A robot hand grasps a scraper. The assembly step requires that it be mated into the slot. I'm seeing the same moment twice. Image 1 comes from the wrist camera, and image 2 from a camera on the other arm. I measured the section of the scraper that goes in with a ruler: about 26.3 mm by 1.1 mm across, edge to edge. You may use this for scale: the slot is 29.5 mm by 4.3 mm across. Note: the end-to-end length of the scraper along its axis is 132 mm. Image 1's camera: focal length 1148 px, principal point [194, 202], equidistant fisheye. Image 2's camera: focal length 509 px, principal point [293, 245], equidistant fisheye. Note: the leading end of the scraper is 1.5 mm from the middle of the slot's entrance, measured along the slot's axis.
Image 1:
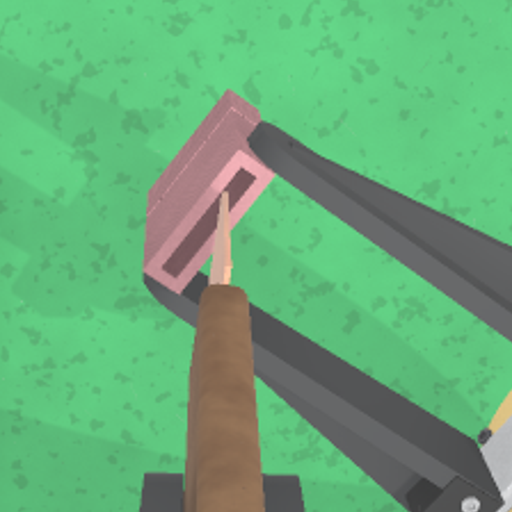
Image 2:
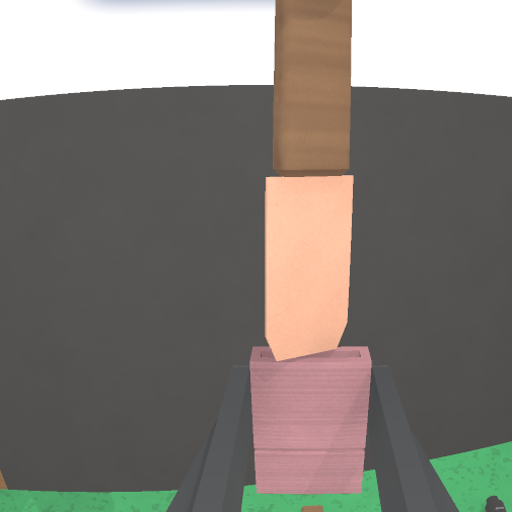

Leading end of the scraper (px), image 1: [216, 237]
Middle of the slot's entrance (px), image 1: [208, 223]
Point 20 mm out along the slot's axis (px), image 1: [210, 260]
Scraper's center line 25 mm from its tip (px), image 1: [217, 280]
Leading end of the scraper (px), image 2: [307, 354]
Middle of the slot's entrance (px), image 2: [310, 354]
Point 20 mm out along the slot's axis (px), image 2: [311, 291]
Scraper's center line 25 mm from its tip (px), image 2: [309, 271]
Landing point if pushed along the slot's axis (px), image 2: [306, 359]
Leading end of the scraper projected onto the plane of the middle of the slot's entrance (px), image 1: [216, 235]

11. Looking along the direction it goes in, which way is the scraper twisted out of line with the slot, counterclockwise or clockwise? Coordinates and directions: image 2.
It's twisted 29.0° counterclockwise out of line.

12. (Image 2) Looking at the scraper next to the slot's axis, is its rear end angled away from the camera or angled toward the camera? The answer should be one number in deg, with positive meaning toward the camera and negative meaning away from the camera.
-2.8

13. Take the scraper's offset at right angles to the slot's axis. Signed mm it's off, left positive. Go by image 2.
1 mm

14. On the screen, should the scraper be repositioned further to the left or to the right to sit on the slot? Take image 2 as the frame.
It should be repositioned further to the right.

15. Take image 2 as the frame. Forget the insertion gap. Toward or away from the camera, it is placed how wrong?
Too much toward the camera

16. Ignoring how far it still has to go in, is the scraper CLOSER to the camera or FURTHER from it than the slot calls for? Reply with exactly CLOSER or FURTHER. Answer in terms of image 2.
CLOSER

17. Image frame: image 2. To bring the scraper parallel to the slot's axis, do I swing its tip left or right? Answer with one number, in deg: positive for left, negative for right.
-1.0

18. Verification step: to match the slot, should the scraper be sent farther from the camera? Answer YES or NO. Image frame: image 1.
NO

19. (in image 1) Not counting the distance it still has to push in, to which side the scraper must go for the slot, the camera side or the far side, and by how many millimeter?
To the camera side, 3 mm.

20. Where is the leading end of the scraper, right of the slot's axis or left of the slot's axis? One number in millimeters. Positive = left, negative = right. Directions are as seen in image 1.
-2

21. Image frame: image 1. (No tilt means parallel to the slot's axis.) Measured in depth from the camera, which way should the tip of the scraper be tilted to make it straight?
Toward the camera

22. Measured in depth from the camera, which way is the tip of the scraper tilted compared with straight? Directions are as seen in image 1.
Away from the camera
